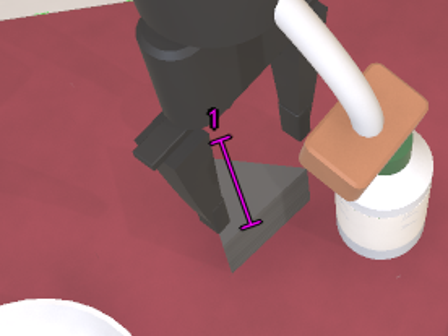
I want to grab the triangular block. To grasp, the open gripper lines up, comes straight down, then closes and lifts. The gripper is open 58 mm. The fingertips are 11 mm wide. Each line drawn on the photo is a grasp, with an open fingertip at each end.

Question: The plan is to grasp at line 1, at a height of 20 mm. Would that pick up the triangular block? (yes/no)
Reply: no
